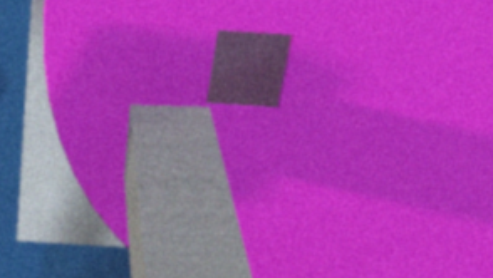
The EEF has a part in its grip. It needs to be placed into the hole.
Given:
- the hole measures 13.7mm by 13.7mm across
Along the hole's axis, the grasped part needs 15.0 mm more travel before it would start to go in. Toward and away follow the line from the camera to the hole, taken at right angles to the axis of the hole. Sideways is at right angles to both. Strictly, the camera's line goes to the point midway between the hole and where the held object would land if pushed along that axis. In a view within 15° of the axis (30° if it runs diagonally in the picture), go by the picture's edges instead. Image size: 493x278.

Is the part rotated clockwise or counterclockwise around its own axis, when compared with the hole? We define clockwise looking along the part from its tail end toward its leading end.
counterclockwise
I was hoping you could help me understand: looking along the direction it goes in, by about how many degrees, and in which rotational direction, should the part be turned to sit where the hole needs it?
2.6° clockwise
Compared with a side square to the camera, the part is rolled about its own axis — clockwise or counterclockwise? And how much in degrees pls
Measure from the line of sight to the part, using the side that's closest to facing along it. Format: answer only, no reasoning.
clockwise, 13.6°
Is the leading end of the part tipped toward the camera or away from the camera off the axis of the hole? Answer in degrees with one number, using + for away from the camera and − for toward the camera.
-5.0
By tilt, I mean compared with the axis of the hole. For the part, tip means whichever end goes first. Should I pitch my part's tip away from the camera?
Yes.
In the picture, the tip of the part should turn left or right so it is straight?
left
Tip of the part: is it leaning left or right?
Right.
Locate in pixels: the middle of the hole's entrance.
[249, 70]
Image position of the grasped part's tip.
[165, 141]
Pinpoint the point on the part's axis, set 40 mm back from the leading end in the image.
[184, 266]
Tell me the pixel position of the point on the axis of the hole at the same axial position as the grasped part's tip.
[265, 93]
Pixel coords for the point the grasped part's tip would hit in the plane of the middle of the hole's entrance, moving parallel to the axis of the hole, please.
[156, 115]
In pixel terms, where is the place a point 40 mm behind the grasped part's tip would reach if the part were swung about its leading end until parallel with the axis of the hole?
[198, 234]
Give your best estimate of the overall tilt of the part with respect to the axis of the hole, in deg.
7.6°
